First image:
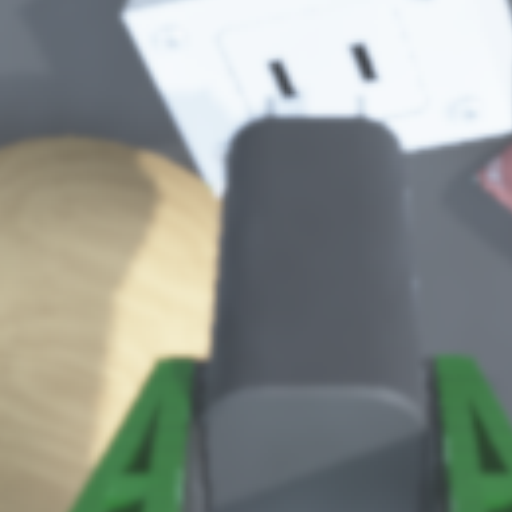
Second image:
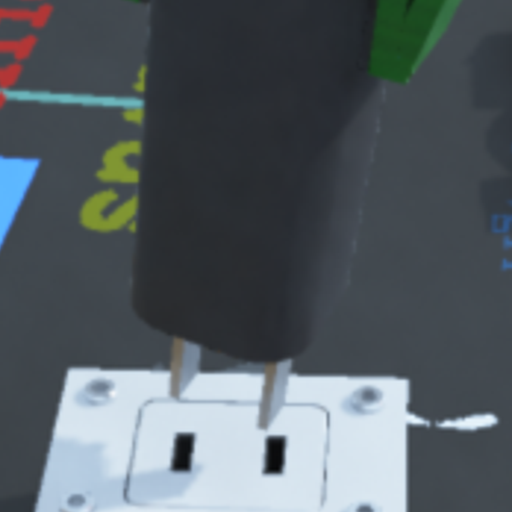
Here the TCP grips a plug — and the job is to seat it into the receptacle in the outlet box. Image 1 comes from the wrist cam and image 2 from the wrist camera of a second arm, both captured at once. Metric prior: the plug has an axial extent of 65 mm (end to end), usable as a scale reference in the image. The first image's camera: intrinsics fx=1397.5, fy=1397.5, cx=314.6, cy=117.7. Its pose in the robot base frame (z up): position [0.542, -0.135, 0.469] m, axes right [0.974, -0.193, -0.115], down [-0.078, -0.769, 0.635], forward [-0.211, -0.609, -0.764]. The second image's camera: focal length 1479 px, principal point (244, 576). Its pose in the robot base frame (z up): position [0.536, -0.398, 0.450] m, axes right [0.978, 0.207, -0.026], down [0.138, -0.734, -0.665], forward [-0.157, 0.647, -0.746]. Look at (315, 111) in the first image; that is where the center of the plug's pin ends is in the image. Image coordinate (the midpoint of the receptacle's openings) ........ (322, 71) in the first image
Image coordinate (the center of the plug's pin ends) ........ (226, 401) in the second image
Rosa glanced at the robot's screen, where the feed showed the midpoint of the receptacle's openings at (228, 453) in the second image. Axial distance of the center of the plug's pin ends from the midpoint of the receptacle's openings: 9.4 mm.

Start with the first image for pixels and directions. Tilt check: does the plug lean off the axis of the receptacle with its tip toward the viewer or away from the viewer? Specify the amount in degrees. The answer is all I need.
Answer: away, 5°
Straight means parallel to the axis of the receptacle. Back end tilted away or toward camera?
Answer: toward
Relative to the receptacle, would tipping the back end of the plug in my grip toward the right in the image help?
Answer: No
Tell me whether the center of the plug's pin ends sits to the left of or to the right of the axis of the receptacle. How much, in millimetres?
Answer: 0 mm
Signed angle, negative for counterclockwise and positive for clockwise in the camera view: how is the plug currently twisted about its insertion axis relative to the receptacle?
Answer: 19°
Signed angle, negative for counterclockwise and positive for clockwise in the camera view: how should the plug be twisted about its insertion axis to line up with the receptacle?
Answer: -19°
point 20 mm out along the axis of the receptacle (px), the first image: (306, 161)
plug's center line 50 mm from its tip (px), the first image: (315, 370)
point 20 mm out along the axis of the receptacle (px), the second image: (223, 339)
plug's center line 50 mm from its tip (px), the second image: (272, 49)
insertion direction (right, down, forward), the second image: [0.03, 0.67, 0.75]
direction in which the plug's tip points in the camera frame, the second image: [-0.11, 0.68, 0.73]
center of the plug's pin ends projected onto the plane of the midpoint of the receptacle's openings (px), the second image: (228, 453)
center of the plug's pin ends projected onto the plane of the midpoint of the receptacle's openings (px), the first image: (322, 71)
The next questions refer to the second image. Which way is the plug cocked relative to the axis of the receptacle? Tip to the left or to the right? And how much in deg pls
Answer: left, 8°
